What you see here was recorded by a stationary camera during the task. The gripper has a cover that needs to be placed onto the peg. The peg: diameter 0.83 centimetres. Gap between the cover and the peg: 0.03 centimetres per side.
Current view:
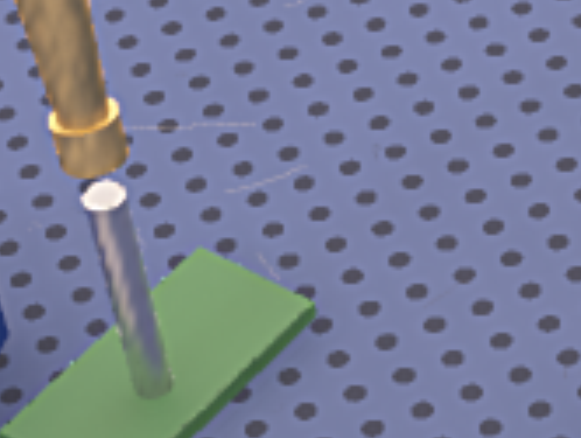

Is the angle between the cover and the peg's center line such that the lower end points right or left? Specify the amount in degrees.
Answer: 0°
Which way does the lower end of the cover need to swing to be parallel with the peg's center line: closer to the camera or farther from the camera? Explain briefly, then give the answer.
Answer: Lower end at (95, 159)
30 mm back along its center line: (59, 28)
If it were straight, that would be at (64, 42)
The difference has a component of 16.3 px farther from the camera
At about 3.38 px/mm, that's 16.3 / 3.38 = 4.8 mm
Its back end leans asin(4.8 / 30) = 9° that way, so its lower end points closer to the camera
So: Farther
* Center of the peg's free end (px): (103, 193)
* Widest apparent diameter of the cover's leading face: 71 px
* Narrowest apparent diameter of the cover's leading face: 37 px
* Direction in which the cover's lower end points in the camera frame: [0.12, 0.82, 0.56]
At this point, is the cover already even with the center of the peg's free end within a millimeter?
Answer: No
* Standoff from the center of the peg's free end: 9.1 mm
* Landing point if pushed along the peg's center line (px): (104, 193)
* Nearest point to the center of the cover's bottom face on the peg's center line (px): (94, 159)
